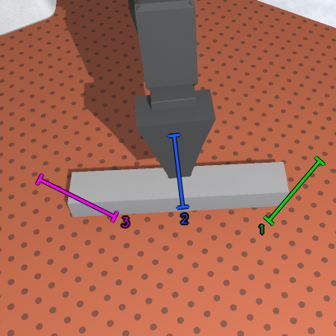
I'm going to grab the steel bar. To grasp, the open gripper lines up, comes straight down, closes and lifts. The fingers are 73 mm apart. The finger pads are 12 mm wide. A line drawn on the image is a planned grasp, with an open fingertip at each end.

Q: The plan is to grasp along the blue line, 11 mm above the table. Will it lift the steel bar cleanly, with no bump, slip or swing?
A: Yes.
